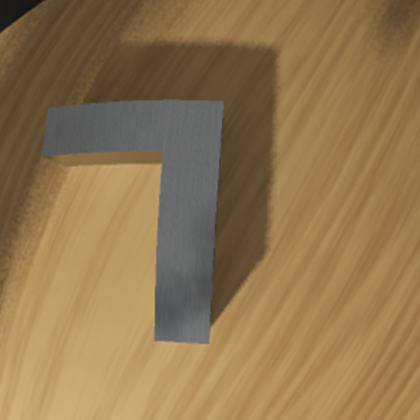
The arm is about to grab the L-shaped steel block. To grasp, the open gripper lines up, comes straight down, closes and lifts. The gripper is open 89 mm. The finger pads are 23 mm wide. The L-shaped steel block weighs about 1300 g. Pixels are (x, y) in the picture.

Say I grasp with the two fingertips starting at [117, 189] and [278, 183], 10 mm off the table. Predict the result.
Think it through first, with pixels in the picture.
Way in: clear.
The fingers overlap it by 21 mm from their tips.
Width at the pads: 29 mm
Once gripped, the pads press on it head-on.
Weight: about 1300 g
Center of mass: [160, 188], 16 mm horizontally from the middle of where it's gripped
The pads can hold that.
Answer: It's held firmly, and lifts cleanly.
